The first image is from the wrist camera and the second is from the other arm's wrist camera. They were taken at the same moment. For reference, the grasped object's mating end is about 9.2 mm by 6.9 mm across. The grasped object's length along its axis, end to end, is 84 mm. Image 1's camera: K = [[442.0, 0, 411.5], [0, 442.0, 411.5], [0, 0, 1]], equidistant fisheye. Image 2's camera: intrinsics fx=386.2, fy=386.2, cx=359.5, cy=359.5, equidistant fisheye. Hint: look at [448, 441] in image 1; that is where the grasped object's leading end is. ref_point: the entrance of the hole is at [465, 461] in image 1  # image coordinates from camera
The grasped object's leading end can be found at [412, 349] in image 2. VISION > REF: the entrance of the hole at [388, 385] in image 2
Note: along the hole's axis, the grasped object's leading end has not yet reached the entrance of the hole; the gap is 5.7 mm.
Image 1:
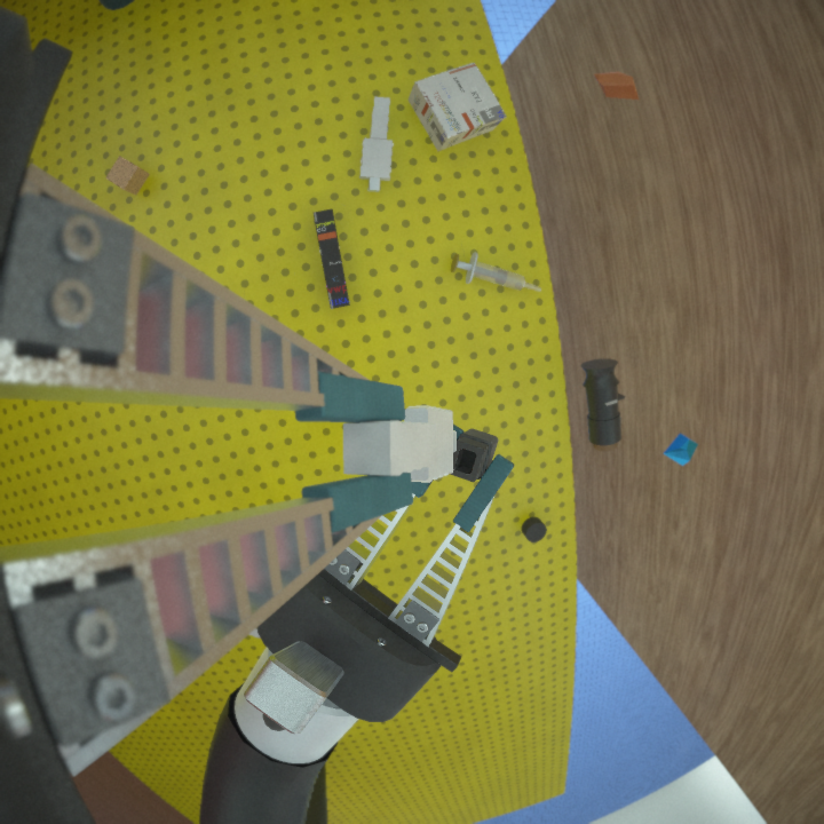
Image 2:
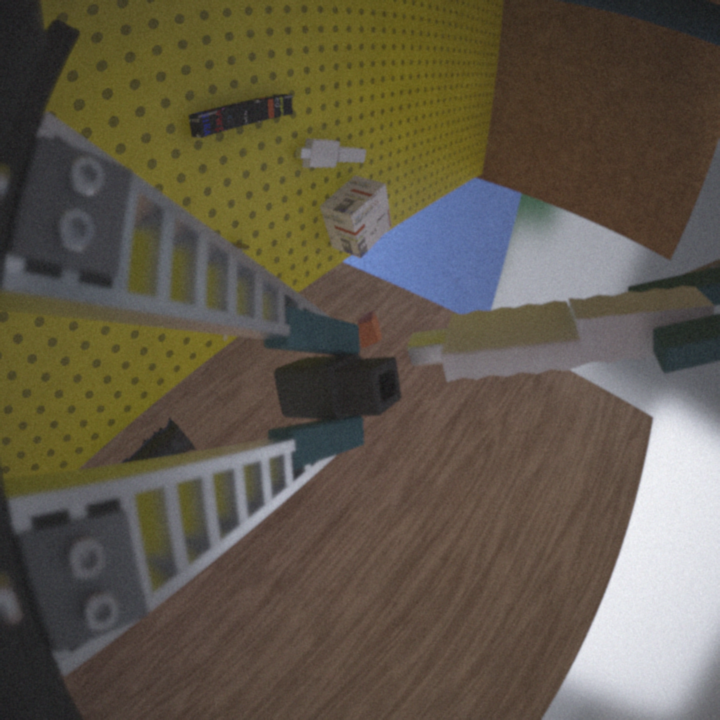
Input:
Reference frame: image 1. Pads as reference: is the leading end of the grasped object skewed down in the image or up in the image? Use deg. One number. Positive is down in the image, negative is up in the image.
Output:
0
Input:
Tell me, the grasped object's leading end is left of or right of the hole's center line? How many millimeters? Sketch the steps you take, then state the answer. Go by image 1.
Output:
Leading end at [448, 441], hole at [465, 461]
Gap along the axis ≈ 5.7 mm
Pushed straight in, it lands at [452, 439]
Its miss has a component of 13.6 px left
Scale that way ≈ 2.26 px/mm
Offset = 13.6 / 2.26 = 6.0 mm
Final answer: 6.0 mm left
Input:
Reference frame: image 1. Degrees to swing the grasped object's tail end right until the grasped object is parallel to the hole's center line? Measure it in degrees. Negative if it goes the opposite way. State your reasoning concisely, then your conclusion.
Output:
Leading end at [448, 441]
50 mm back along its center line: [411, 444]
If it were straight, that would be at [410, 462]
The difference has a component of 0.8 px right
At about 3.05 px/mm, that's 0.8 / 3.05 = 0.3 mm
Its tail end leans asin(0.3 / 50) = 0° that way
Final answer: 0
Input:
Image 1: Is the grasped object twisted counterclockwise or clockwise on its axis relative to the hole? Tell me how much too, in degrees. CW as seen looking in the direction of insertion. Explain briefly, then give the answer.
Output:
Across its leading end, its midline runs from [448, 430] to [449, 451]
Matched to the hole, that would run from [452, 431] to [445, 451]
So it's rolled about 19° counterclockwise
Final answer: 19° counterclockwise
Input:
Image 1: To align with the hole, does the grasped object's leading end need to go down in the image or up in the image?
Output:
down
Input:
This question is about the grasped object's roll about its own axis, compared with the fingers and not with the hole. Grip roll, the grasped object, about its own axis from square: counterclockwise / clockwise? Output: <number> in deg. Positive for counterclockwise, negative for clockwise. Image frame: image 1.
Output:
-5
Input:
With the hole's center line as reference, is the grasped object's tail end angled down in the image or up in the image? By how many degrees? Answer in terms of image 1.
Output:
6° up
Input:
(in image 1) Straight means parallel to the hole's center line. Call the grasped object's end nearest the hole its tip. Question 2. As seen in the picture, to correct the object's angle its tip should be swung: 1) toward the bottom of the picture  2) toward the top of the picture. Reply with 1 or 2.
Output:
2
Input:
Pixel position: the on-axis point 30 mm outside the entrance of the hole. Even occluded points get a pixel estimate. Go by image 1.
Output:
[448, 476]
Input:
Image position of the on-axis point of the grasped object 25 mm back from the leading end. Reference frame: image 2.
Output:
[500, 339]
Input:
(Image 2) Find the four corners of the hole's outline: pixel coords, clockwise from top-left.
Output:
[378, 376], [393, 367], [397, 392], [382, 403]
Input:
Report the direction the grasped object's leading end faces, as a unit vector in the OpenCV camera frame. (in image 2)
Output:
[-0.90, 0.10, 0.42]
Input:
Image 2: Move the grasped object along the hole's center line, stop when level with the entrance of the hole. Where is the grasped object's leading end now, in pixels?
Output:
[394, 350]
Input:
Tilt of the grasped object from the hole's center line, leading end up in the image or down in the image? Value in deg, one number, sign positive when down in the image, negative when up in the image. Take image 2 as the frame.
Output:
3
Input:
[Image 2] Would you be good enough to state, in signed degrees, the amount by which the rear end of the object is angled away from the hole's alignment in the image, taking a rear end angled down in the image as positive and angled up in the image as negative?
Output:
-3°
